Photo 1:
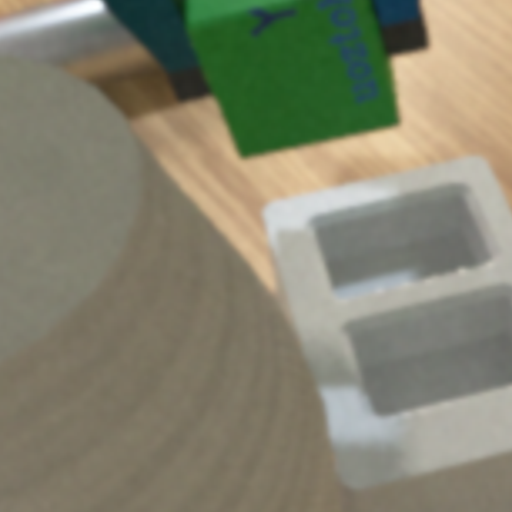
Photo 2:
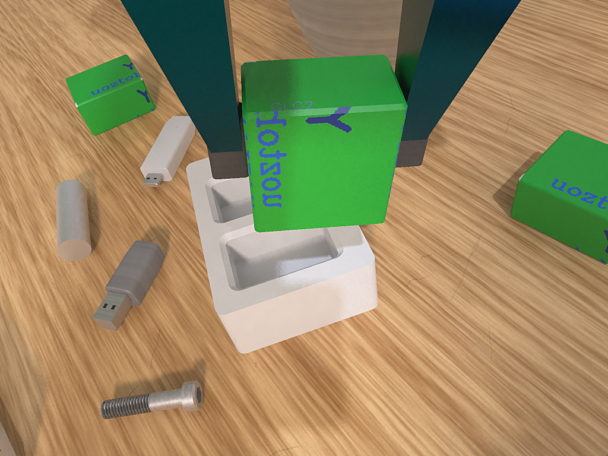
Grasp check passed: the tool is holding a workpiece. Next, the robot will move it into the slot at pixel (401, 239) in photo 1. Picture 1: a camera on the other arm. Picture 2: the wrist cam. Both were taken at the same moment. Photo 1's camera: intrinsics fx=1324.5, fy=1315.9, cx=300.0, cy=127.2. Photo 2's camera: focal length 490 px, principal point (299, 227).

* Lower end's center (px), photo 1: (318, 112)
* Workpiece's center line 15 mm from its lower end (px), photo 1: (299, 58)
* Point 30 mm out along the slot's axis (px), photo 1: (395, 140)
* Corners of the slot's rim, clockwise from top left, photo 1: (311, 222), (462, 186), (495, 257), (335, 295)
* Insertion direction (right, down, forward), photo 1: [0.09, 0.72, 0.69]
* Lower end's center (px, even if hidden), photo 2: (315, 201)
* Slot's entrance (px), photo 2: (279, 244)
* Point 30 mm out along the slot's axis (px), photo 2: (258, 179)
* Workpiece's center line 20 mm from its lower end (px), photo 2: (318, 143)
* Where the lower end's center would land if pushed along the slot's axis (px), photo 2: (328, 264)
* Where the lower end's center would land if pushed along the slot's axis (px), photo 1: (328, 207)

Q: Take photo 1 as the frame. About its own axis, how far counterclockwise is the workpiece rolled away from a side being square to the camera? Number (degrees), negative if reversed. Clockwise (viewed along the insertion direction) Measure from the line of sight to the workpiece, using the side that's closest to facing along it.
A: -10

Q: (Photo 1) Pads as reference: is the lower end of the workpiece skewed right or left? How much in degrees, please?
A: 0 deg

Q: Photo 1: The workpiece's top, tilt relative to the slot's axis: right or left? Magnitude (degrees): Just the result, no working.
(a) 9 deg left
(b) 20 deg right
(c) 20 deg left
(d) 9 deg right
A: a

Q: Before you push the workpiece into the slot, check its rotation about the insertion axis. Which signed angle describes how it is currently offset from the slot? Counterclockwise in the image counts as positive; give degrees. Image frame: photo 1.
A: -11°

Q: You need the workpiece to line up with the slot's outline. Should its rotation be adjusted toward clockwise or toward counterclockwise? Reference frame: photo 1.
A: It should be adjusted toward counterclockwise.

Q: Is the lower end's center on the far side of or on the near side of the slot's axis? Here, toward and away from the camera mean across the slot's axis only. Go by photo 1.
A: Far side

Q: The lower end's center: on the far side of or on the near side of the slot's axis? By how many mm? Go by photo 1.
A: Far side, 11 mm

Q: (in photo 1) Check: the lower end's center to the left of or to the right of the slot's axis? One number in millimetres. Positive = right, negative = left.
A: -15

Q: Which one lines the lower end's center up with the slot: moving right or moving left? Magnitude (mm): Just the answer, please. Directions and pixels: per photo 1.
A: Right, 15 mm

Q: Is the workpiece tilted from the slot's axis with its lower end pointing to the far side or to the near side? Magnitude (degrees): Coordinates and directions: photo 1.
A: Near side, 1 deg

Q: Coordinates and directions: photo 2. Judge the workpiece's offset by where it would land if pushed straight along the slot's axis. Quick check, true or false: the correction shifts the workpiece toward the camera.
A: False

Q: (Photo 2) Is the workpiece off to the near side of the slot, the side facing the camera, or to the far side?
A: near

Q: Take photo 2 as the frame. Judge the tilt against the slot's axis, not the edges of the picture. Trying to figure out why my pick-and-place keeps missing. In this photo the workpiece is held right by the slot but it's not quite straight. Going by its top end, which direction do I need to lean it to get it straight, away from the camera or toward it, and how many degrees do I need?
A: Away from the camera, 2°

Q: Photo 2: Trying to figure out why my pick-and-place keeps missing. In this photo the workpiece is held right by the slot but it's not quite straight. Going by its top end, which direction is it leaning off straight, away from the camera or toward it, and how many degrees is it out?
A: Toward the camera, 2°
